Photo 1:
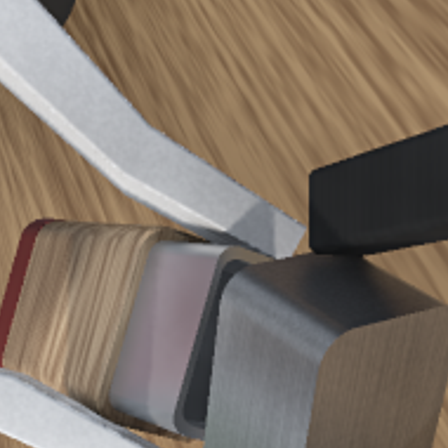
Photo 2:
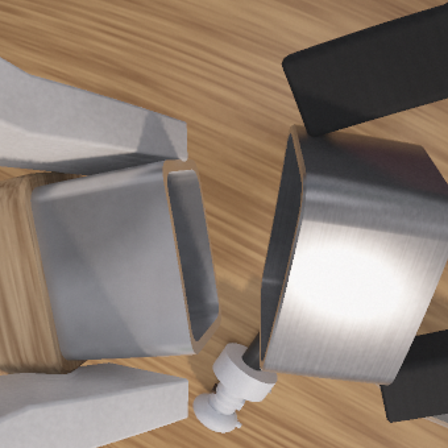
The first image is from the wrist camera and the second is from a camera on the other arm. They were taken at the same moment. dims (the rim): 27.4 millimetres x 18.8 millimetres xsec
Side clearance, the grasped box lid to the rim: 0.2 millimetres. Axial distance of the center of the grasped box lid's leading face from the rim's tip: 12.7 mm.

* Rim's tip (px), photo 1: (250, 353)
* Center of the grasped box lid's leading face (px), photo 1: (277, 361)
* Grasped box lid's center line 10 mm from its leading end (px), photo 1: (327, 397)
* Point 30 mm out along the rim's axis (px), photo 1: (385, 384)
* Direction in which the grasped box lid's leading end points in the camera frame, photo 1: [-0.53, -0.46, 0.71]
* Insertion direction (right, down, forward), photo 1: [-0.45, -0.15, 0.88]
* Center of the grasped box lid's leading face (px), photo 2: (278, 248)
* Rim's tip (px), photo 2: (196, 251)
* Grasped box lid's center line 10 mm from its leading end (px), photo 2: (348, 257)
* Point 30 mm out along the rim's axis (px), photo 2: (400, 225)
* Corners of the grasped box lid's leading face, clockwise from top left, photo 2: (290, 114), (306, 186), (258, 383), (259, 286)
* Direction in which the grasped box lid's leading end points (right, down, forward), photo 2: [-0.98, -0.13, 0.17]
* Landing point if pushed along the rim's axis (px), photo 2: (189, 258)
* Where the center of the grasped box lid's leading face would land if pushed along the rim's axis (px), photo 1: (227, 350)

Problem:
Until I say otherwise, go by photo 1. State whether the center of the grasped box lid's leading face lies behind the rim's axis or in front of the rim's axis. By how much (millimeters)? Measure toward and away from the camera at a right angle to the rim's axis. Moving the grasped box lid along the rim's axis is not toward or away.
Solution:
In front, 3.9 mm

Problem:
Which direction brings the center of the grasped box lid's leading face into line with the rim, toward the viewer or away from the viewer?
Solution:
Away

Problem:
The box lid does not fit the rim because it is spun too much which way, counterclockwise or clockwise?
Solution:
counterclockwise

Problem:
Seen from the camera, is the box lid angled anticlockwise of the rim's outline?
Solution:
Yes

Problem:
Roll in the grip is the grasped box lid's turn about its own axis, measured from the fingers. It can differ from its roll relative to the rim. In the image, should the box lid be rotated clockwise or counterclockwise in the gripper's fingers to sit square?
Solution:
clockwise

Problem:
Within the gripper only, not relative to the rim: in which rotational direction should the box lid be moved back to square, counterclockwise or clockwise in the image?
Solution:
Clockwise

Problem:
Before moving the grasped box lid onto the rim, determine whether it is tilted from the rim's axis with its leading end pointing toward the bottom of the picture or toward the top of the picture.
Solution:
Up

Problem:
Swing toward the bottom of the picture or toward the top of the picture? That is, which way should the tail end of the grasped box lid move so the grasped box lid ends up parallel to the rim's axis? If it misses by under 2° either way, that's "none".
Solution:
Up

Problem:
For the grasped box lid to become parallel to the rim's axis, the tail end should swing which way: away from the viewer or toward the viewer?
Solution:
Toward
